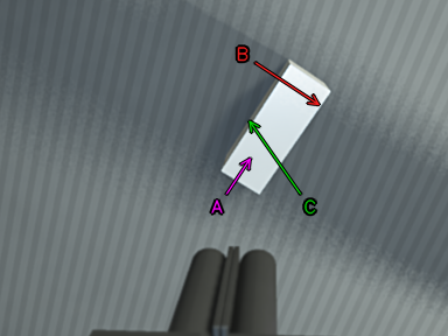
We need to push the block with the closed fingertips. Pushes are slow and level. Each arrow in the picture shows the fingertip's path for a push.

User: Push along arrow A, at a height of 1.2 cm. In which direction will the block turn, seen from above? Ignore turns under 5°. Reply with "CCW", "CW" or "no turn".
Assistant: no turn
